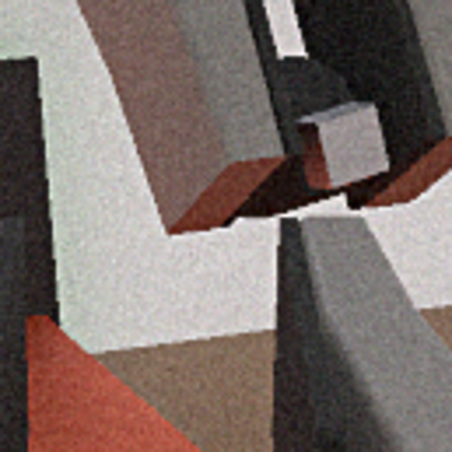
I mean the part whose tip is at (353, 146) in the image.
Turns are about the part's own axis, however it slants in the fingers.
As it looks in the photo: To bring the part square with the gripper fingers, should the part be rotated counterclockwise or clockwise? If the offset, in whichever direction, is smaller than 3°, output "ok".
Clockwise

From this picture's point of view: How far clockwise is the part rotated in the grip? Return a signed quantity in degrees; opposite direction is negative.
-10

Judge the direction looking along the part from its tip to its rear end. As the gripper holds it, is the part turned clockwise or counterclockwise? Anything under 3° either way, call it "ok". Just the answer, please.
Counterclockwise
